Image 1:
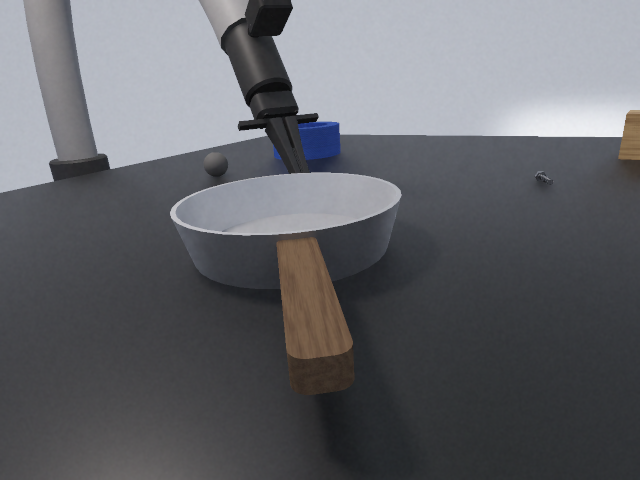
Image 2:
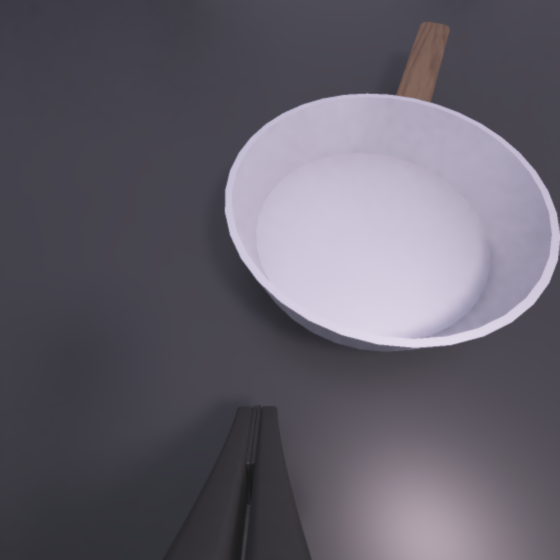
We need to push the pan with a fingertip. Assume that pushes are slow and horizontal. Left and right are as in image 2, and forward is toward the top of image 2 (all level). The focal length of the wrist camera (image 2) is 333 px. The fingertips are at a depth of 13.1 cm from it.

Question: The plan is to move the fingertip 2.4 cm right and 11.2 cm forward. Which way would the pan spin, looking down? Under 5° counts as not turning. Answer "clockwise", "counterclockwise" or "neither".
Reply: clockwise
